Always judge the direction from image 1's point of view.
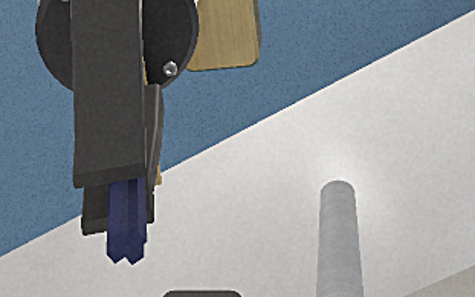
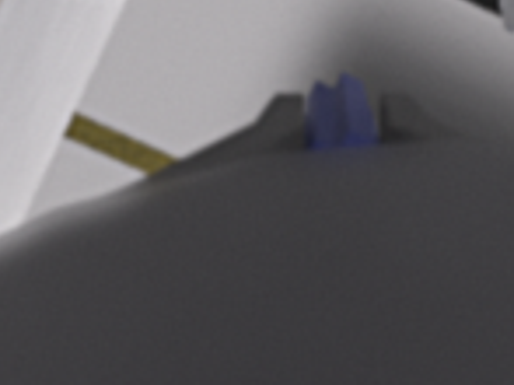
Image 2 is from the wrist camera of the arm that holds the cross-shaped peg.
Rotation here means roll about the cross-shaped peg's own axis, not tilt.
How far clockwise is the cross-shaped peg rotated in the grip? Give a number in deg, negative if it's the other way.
-27.1
